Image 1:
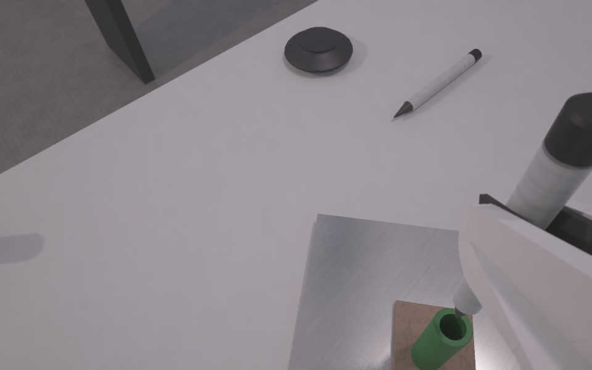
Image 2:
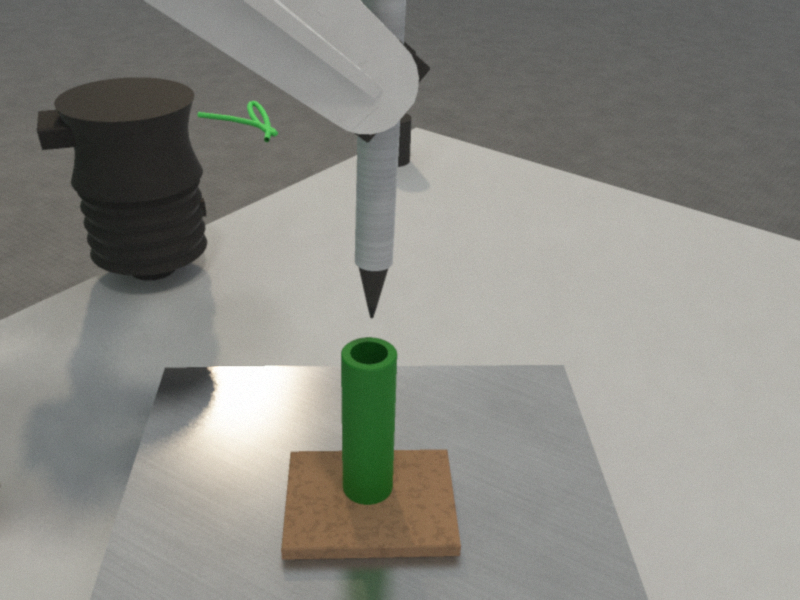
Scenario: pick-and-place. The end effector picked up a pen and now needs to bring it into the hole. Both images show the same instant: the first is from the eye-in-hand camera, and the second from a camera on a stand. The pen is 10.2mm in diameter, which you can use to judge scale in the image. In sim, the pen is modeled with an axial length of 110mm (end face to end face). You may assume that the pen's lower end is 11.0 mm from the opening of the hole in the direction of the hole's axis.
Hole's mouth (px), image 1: (453, 326)
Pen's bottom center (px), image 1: (456, 316)
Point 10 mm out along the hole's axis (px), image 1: (459, 319)
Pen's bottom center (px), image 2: (371, 317)
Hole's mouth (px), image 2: (369, 352)
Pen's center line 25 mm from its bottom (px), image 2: (374, 235)
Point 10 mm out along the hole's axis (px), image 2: (369, 323)
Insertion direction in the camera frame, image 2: [-0.03, 0.84, 0.54]
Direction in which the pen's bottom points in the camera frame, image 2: [-0.05, 0.86, 0.51]
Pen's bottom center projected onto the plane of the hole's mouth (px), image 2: (371, 349)
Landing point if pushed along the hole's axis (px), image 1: (449, 324)
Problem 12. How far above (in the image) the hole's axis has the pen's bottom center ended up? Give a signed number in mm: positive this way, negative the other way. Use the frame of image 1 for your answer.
1
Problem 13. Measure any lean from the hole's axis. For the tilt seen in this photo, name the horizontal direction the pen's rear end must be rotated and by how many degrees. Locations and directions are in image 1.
Right, 2°
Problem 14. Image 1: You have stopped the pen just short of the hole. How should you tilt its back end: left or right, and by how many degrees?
Right, 2°
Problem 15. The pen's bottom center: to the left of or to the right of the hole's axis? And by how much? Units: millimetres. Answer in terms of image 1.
1 mm left
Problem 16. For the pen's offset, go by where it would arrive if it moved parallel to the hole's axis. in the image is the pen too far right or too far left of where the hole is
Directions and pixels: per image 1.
too far left
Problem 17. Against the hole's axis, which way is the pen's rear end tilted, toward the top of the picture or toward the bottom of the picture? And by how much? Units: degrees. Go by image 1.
2° up
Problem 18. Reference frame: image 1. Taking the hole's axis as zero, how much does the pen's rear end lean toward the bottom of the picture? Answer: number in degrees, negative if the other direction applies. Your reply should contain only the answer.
-2
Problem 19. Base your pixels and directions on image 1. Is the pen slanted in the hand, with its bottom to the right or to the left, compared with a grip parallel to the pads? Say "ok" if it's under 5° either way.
ok
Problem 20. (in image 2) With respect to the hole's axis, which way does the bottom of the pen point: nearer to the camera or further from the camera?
Nearer
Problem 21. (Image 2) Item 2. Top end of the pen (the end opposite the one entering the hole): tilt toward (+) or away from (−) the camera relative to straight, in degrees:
-2°
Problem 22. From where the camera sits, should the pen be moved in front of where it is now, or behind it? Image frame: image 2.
in front
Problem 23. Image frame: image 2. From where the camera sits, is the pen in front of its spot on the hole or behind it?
behind
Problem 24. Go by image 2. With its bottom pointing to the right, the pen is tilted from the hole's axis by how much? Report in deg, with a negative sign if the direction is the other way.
-1
